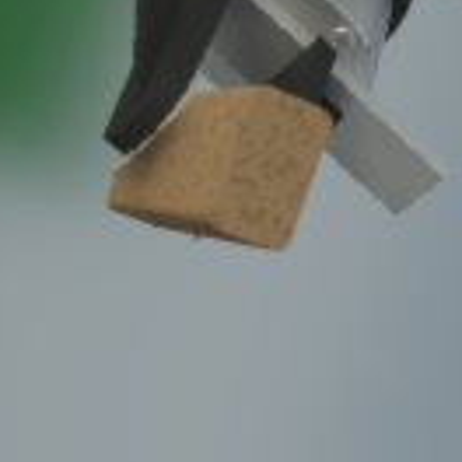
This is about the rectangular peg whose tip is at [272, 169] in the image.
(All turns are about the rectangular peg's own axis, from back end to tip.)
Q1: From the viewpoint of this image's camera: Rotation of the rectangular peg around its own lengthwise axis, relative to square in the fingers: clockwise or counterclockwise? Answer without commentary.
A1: counterclockwise

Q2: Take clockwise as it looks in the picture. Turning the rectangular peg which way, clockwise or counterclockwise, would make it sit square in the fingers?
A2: clockwise

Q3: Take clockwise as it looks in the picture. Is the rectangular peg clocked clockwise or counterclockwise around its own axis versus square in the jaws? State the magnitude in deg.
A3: counterclockwise, 18 degrees

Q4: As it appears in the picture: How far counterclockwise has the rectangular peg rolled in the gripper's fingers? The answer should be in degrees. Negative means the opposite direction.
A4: 18
